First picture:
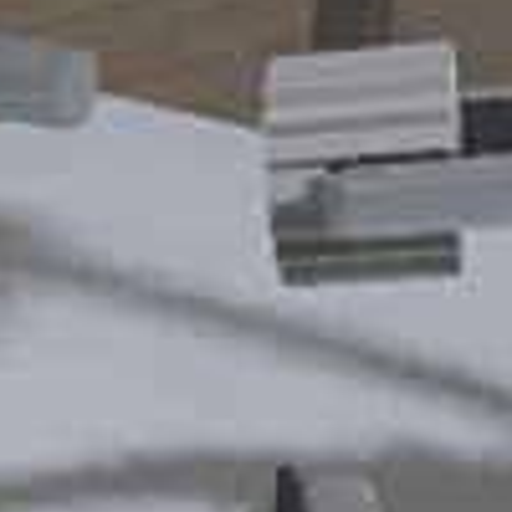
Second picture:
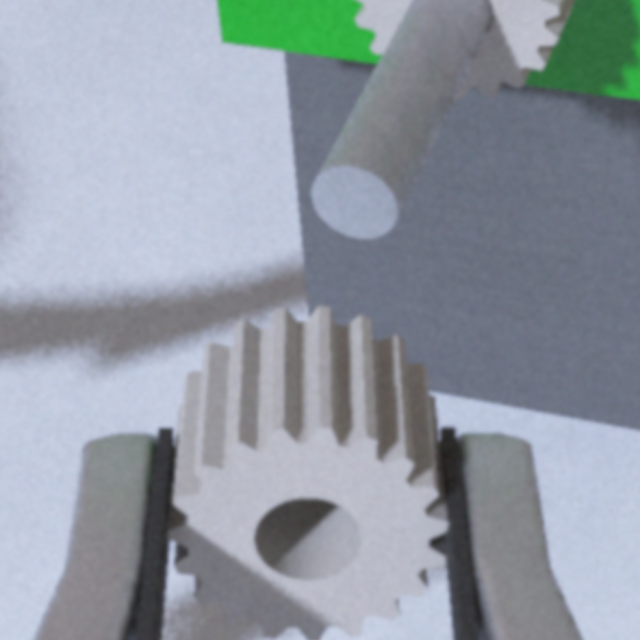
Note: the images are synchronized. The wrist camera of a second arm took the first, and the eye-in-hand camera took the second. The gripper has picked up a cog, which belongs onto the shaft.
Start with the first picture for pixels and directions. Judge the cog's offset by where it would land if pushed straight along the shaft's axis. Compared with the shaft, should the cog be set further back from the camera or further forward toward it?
Further forward
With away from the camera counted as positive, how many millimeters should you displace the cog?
-4.5 mm
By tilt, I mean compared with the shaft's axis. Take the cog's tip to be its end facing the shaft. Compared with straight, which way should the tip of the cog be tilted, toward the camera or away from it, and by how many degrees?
Away from the camera, 16°
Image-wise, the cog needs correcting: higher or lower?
Higher
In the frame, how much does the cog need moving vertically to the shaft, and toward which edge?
5.2 mm, toward the top edge
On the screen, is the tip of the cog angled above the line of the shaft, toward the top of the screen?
No
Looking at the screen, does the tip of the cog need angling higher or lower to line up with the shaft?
Higher
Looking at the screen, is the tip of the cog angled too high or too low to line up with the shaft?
Too low
